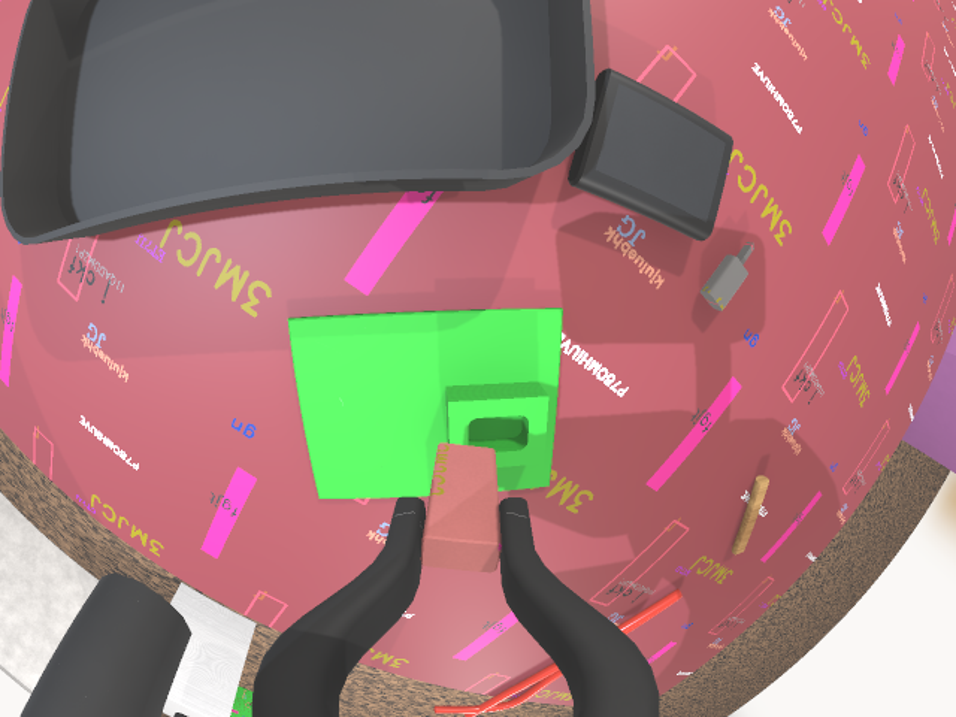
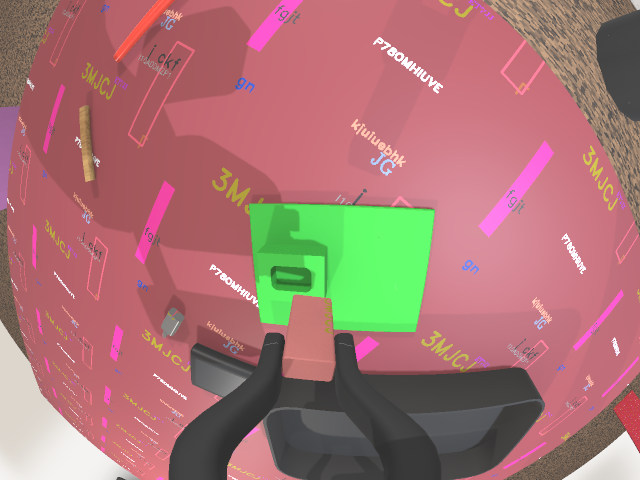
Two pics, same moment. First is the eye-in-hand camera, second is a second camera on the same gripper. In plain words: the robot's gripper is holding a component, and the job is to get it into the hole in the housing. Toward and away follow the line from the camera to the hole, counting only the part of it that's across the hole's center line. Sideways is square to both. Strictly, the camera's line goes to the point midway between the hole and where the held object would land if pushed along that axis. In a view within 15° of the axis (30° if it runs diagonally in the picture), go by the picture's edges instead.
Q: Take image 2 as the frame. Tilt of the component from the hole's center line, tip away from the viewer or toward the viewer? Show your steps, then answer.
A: Tip at x=311, y=305
30 mm back along its center line: x=309, y=348
If it were straight, that would be at x=298, y=348
The difference has a component of 3.0 px toward the viewer
At about 2.02 px/mm, that's 3.0 / 2.02 = 1.5 mm
Its rear end leans asin(1.5 / 30) = 3° that way, so its tip points away from the viewer
Answer: Away
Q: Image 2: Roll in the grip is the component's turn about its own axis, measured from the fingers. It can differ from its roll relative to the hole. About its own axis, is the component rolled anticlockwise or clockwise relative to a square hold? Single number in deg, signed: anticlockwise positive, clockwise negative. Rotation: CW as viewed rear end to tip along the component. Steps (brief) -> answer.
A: Across its tip, its midline runs from x=293, y=303 to x=329, y=307
Square in the fingers, that would run from x=293, y=305 to x=329, y=305
So it's rolled about 7° clockwise
Answer: -7
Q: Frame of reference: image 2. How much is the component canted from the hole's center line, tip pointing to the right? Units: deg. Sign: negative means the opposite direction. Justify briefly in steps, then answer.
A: Tip at x=311, y=305
30 mm back along its center line: x=309, y=348
If it were straight, that would be at x=298, y=348
The difference has a component of 10.0 px to the right
At about 2.78 px/mm, that's 10.0 / 2.78 = 3.6 mm
Its rear end leans asin(3.6 / 30) = 7° that way, so its tip points to the left
Answer: -7
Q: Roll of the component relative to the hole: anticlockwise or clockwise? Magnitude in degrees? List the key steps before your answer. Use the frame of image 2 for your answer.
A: Across its tip, its midline runs from x=293, y=303 to x=329, y=307
Matched to the hole, that would run from x=293, y=305 to x=329, y=305
So it's rolled about 7° clockwise
Answer: Clockwise, 7°
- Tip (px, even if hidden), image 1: x=465, y=458
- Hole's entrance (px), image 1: x=498, y=434
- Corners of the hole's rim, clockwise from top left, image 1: x=468, y=418, x=529, y=414, x=527, y=449, x=468, y=454
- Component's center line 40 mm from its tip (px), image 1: x=460, y=553
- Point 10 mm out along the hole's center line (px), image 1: x=504, y=449
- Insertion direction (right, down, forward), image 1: [-0.13, -0.31, 0.94]
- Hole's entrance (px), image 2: x=290, y=279
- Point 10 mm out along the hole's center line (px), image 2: x=286, y=288
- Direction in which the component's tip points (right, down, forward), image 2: [0.00, -0.32, 0.95]
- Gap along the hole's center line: 18.6 mm
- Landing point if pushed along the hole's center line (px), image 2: x=317, y=286
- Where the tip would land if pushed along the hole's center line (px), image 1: x=459, y=430
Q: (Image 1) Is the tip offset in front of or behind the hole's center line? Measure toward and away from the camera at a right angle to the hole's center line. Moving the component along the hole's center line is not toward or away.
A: In front
